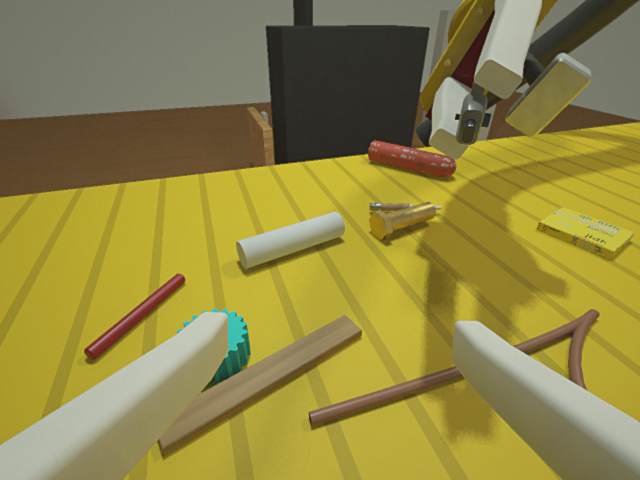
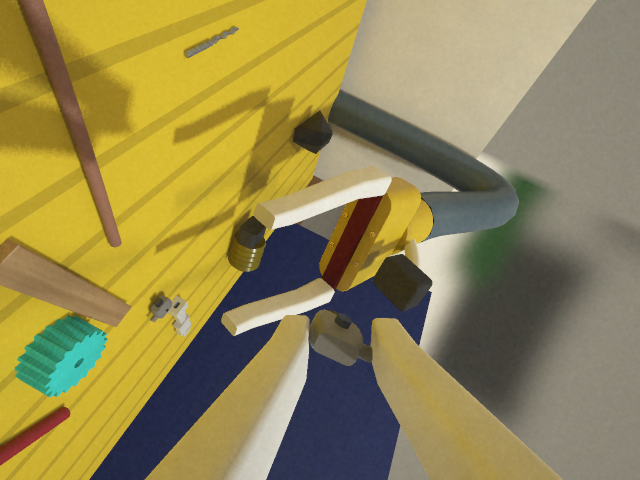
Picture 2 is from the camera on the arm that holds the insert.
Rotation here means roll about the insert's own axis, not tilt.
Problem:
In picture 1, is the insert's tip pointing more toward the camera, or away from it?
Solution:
toward

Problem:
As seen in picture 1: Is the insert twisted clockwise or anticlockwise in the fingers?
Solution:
anticlockwise

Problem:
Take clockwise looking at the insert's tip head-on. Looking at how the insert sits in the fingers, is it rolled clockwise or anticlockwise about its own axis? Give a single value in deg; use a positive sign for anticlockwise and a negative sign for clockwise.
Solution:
24

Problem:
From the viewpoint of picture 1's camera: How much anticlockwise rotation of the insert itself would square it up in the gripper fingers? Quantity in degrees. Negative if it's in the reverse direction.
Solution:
-24

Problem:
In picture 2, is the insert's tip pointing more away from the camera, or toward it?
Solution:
away

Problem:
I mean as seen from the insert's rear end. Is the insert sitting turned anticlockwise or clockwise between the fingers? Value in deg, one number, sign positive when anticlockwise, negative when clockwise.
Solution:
-24
